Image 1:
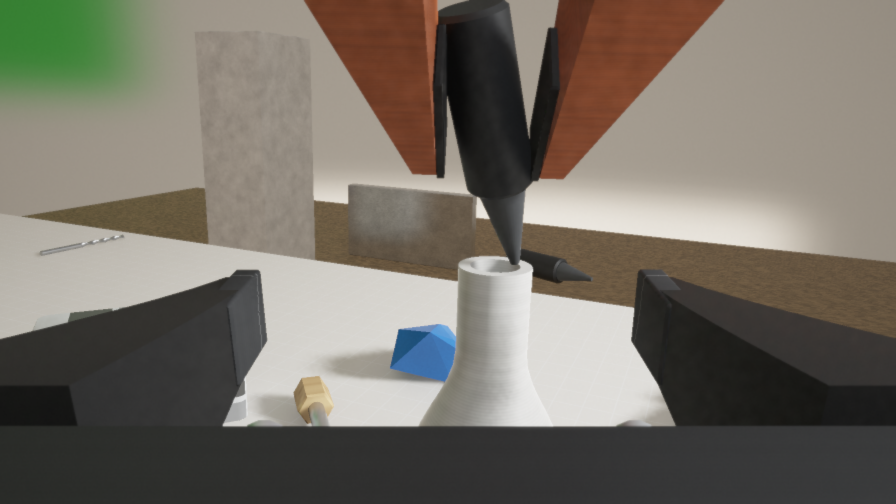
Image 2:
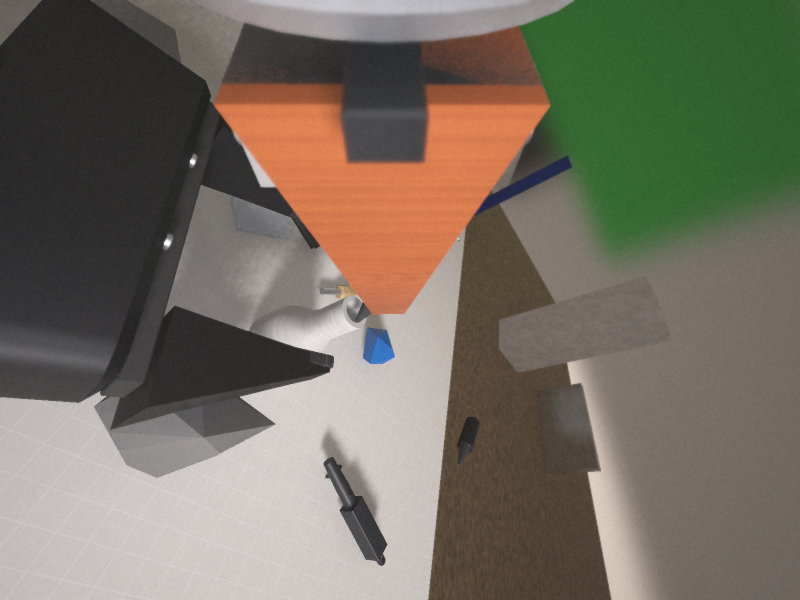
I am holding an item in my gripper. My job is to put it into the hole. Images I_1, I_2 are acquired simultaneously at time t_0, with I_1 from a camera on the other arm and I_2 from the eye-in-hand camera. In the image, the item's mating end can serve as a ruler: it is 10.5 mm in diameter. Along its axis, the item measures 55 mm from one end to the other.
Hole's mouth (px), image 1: [495, 265]
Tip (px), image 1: [515, 262]
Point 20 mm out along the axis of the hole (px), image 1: [499, 175]
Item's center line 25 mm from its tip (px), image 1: [496, 160]
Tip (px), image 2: [357, 320]
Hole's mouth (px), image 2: [355, 311]
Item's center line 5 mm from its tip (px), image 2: [362, 314]
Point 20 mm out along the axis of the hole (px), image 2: [386, 298]
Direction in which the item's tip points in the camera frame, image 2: [-0.54, 0.59, 0.60]
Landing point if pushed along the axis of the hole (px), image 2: [356, 320]
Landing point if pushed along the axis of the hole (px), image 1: [514, 264]
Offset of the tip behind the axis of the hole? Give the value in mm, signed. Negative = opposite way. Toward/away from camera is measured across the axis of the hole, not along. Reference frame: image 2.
-1
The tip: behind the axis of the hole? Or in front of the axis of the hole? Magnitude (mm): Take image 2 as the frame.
1 mm in front
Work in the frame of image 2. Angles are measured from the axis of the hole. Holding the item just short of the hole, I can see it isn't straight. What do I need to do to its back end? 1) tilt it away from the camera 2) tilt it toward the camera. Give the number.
1
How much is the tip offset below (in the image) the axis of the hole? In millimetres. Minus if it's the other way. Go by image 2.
4
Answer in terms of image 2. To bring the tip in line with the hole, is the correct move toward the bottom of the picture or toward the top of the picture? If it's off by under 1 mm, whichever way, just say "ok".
Up
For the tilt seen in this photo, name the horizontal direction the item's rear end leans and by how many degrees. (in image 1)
Left, 12°
